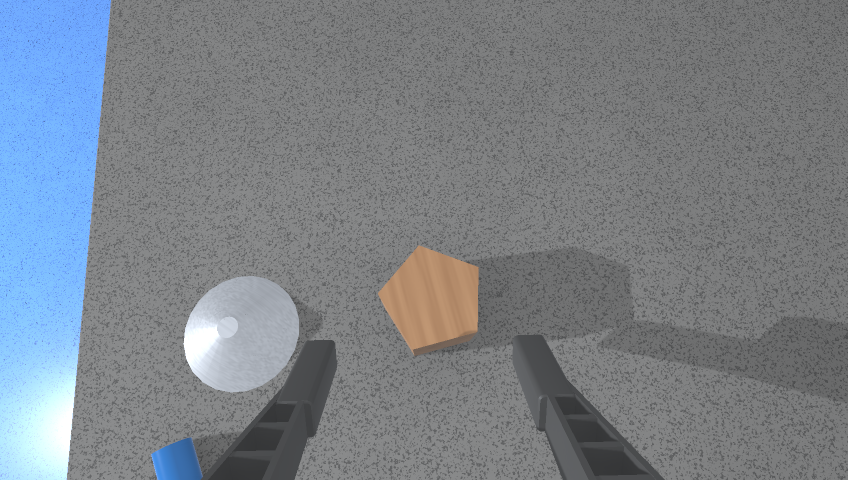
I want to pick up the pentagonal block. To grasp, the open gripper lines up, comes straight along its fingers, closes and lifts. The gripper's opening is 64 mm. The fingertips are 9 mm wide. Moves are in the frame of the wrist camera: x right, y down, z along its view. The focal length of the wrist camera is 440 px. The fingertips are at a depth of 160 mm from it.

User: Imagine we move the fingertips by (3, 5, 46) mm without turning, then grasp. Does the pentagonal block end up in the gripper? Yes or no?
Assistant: Yes

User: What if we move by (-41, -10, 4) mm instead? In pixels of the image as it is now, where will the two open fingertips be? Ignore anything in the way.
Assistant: (227, 325) and (399, 321)

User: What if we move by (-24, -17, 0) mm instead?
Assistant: (270, 307) and (446, 303)

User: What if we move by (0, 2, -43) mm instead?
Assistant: (304, 402) and (544, 396)

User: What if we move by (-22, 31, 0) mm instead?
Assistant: (276, 441) and (452, 436)
